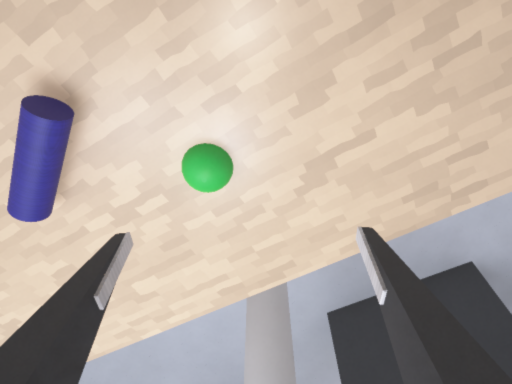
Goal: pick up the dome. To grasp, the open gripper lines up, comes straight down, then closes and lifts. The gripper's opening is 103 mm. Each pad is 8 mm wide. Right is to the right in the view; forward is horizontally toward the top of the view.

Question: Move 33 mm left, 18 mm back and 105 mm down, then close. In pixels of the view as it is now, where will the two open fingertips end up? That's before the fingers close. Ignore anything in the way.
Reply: [137, 163] and [273, 159]

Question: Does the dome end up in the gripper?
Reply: No.

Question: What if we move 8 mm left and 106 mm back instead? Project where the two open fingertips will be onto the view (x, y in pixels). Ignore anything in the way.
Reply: [154, 364] and [316, 362]

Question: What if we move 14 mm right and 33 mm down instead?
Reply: [176, 197] and [366, 192]

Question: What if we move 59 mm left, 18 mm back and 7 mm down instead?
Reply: [28, 255] and [230, 250]

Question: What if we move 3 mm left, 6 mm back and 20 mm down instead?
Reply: [141, 220] and [339, 215]

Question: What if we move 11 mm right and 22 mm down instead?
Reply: [166, 209] and [366, 203]

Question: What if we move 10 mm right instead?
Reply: [154, 237] and [379, 232]

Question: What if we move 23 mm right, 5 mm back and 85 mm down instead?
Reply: [206, 161] and [357, 157]

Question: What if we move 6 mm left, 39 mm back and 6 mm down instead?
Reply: [140, 284] and [331, 280]
